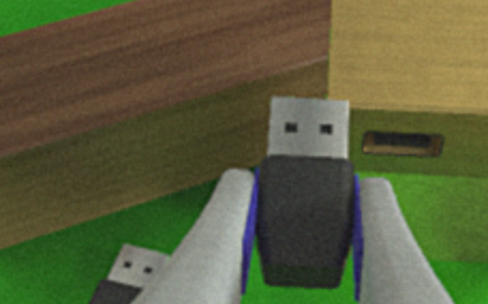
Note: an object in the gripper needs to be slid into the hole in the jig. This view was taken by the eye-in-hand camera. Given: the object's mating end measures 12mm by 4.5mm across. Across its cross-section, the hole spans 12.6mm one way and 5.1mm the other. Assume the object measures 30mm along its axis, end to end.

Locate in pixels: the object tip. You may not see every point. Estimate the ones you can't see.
(309, 106)

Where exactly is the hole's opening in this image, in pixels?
(402, 144)

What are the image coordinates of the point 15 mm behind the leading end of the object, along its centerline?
(305, 188)

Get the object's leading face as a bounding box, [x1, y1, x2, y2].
[271, 95, 348, 116]

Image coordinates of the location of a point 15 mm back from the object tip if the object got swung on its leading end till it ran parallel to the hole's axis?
(305, 181)

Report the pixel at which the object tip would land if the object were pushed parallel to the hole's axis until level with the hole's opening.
(310, 97)

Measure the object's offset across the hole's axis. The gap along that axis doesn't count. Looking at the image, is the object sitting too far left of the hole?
Yes

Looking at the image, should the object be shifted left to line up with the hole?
No

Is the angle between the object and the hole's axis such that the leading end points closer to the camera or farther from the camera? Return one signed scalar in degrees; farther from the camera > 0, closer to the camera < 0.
-7

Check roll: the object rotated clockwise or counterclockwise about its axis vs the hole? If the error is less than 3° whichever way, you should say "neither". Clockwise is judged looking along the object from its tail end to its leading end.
neither

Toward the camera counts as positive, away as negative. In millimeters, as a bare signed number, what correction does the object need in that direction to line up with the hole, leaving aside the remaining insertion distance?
-11.1
